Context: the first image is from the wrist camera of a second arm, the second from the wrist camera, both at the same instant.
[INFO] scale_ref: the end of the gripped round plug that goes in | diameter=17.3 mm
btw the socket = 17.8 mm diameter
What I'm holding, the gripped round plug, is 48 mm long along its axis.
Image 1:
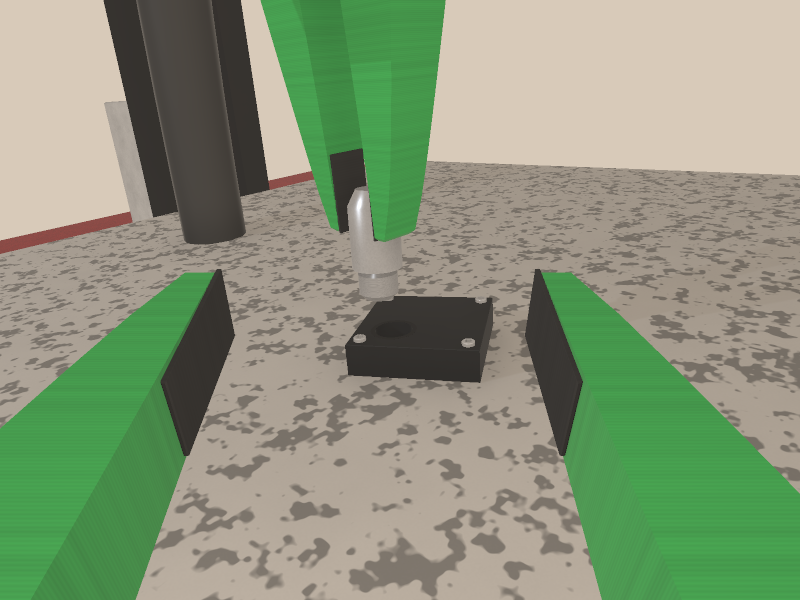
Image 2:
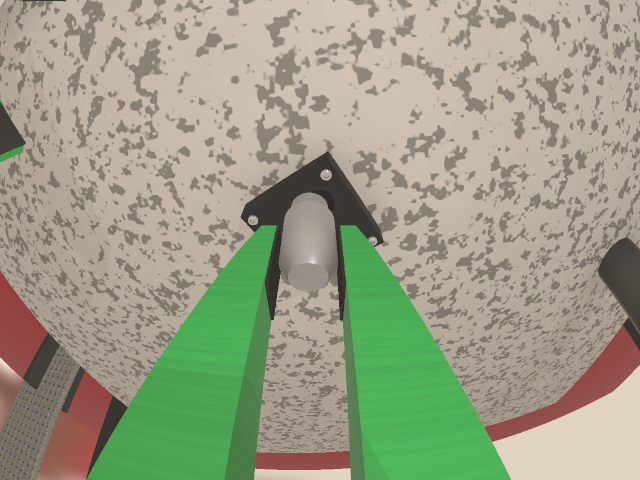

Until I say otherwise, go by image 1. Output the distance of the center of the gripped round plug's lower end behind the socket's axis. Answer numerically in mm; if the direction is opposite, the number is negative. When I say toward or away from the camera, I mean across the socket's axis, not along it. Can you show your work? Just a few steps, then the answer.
Image 1: tip at [379, 296], socket at [393, 329]
Image 2: tip at [309, 205], socket at [319, 203]
Let g be the gap along the axis, d the offset away from image 1's camera, and s the offset to the right in image 1
s ≈ -5.2 mm
In image 1 it looks 14.9 mm out along the axis: 0.91 g + 0.41 d = 14.9
In image 2 it looks -4.5 mm across the axis (right is positive): 0.76 d - 0.65 s = -4.5
Solving: g = 21.0 mm, d = -10.4 mm
So: -10.4
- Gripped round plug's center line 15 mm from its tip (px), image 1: [377, 264]
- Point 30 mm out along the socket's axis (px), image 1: [388, 269]
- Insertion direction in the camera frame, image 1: [0.07, 0.93, 0.36]
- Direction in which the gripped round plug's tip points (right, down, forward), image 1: [0.05, 0.94, 0.33]
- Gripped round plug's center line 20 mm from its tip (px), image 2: [309, 230]
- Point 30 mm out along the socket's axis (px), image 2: [319, 235]
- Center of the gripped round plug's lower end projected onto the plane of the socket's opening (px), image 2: [310, 186]
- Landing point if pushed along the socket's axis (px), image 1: [383, 339]
